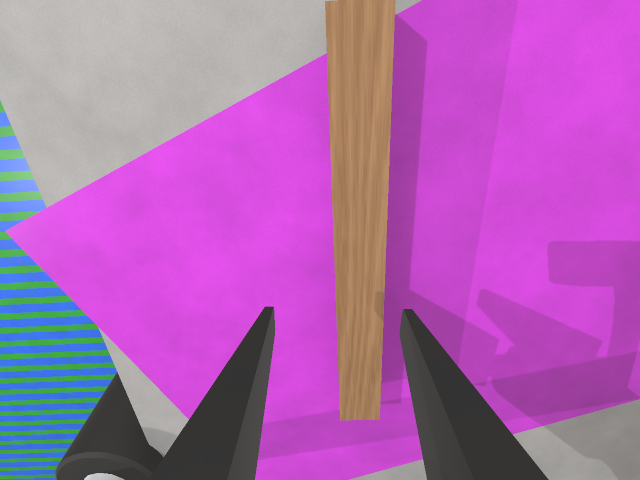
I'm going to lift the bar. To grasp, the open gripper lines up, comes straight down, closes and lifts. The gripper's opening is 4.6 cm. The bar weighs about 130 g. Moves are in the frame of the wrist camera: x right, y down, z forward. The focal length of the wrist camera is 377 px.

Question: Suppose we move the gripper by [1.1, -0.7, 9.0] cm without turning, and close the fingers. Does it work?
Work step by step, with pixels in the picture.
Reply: Open fingertips: [311, 275] and [387, 276]
Their height above the table: 1.6 cm
Way in: clear.
The fingers overlap it by 1.5 cm from their tips.
Width at the pads: 2.8 cm
Once gripped, the pads press on it head-on.
Weight: about 130 g
Center of mass: [357, 254], 1.5 cm horizontally from the middle of where it's gripped
The pads can hold that.
Answer: Yes
